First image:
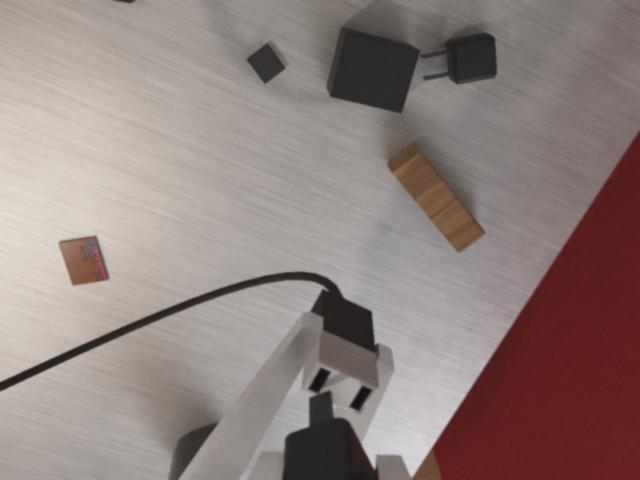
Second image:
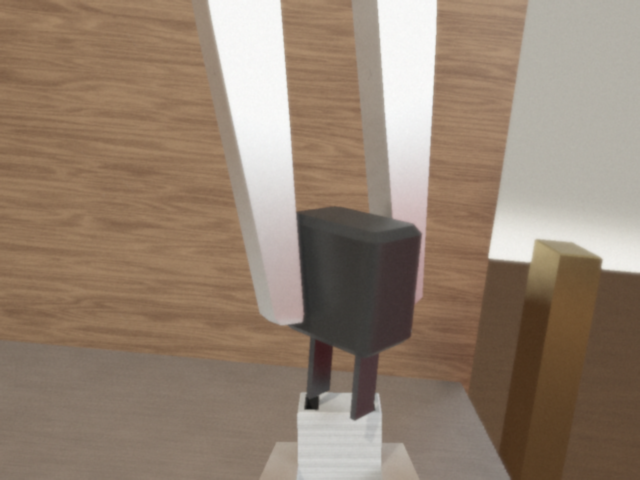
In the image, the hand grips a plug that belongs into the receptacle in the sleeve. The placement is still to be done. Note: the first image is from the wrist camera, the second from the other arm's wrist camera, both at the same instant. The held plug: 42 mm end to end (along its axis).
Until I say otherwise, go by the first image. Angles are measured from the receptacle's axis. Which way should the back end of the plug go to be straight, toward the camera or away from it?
Toward the camera, by 3.5°.

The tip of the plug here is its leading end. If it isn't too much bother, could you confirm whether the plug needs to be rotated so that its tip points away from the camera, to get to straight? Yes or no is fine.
Yes

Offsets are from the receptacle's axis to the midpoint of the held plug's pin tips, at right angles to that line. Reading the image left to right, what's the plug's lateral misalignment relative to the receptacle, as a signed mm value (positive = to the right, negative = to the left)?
-2.8 mm

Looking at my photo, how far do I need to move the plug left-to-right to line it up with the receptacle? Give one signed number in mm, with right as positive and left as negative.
+2.8 mm

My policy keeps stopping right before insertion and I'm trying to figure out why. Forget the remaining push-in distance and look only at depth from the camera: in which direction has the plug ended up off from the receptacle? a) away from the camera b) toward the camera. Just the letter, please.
a

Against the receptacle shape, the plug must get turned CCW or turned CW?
CCW

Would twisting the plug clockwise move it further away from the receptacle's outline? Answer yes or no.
Yes

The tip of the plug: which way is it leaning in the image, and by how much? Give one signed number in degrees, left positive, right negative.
3.0°

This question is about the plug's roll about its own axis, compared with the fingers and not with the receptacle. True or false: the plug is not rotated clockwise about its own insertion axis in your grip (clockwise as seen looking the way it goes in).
True

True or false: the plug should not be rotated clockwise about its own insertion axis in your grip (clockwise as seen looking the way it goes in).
False
